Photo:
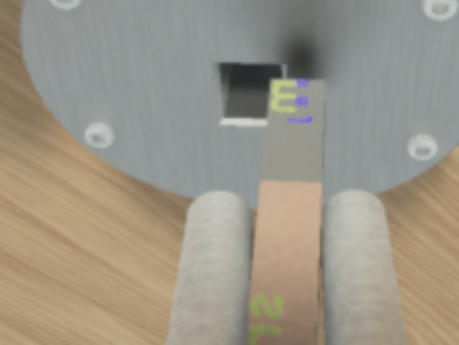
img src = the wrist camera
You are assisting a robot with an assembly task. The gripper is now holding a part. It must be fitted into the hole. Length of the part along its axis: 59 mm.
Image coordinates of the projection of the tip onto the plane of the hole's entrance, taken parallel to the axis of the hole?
(299, 84)
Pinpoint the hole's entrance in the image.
(251, 95)
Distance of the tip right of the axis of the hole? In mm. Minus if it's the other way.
10
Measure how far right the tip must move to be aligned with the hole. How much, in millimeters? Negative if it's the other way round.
-10
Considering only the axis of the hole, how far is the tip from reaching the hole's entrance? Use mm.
5 mm
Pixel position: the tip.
(298, 103)
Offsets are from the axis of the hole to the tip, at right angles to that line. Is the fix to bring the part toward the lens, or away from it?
Away from the lens, 5 mm.
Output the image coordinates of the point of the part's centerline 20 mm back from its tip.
(293, 184)
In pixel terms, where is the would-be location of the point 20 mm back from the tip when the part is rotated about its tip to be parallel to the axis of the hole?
(293, 184)
